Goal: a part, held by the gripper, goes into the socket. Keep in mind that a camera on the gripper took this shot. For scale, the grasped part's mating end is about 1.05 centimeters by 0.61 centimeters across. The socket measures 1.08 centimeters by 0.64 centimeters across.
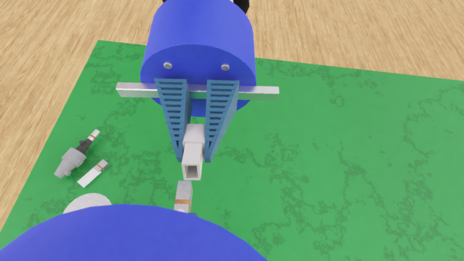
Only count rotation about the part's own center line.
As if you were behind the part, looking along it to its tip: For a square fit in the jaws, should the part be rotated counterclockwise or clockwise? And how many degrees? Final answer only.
counterclockwise, 3°
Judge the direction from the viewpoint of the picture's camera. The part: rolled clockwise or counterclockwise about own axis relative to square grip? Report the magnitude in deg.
clockwise, 3°
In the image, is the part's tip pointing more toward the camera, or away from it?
away
